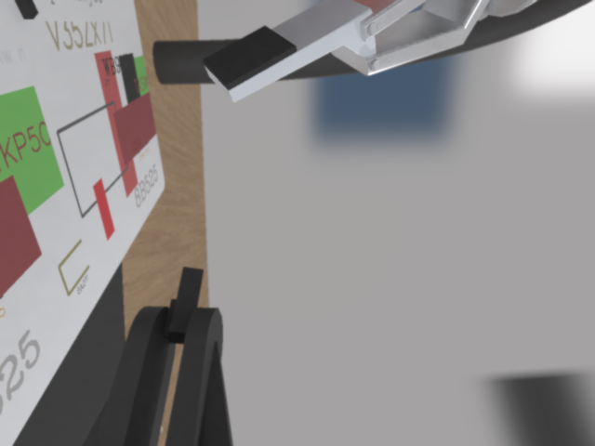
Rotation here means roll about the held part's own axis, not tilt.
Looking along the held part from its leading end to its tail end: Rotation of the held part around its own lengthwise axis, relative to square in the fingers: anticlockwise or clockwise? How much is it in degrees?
15 degrees anticlockwise

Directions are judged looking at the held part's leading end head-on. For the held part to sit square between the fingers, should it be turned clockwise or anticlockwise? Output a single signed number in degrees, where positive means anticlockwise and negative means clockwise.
-15
